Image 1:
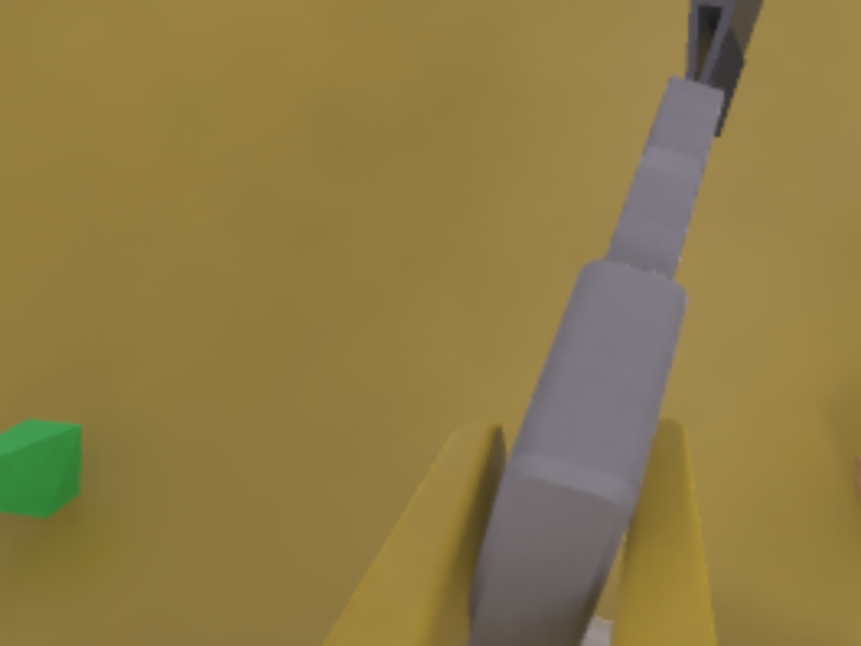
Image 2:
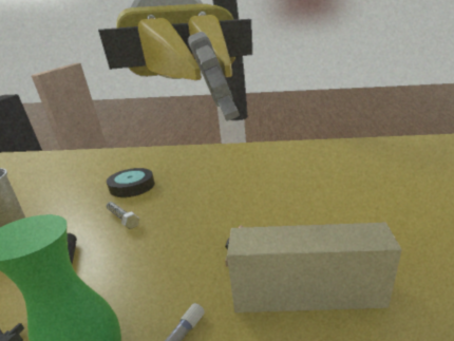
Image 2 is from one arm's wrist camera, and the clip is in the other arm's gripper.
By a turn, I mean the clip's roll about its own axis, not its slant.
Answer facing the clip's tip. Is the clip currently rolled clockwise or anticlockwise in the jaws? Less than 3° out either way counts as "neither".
Anticlockwise

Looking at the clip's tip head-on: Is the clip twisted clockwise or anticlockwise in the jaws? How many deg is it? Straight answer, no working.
17° anticlockwise

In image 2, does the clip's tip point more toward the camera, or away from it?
Toward
